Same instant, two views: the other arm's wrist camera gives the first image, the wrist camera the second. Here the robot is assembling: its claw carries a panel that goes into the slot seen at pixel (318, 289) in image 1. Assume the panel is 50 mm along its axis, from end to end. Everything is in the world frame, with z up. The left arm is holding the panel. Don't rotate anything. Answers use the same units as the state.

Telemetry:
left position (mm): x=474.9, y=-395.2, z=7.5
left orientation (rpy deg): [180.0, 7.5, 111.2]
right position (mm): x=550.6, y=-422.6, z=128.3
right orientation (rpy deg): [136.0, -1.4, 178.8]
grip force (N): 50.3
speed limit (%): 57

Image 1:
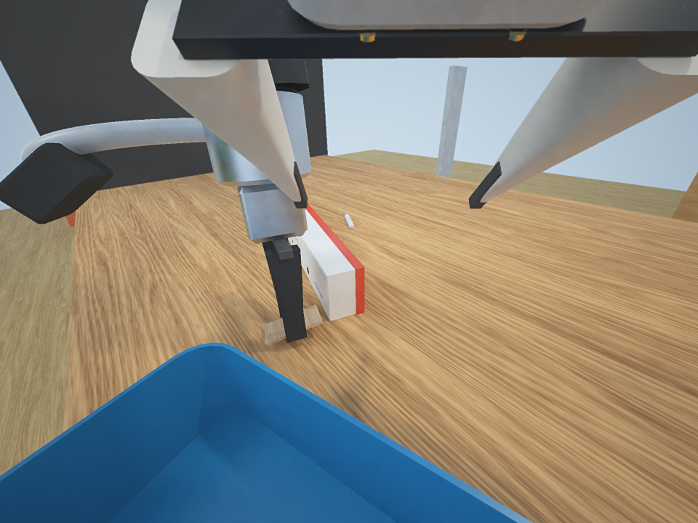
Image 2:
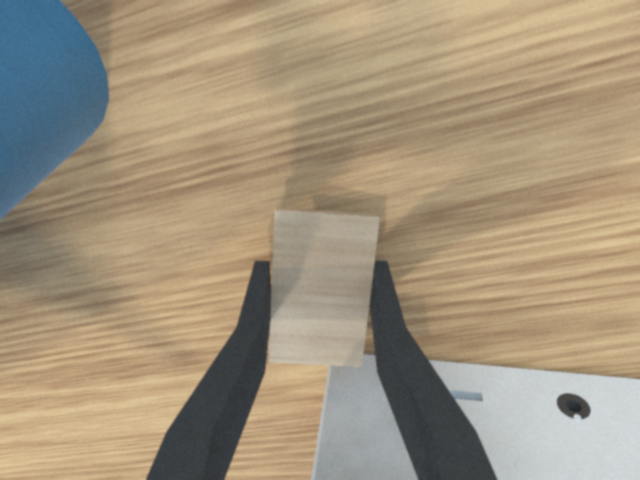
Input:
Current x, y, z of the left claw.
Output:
x=474.9, y=-395.2, z=7.5
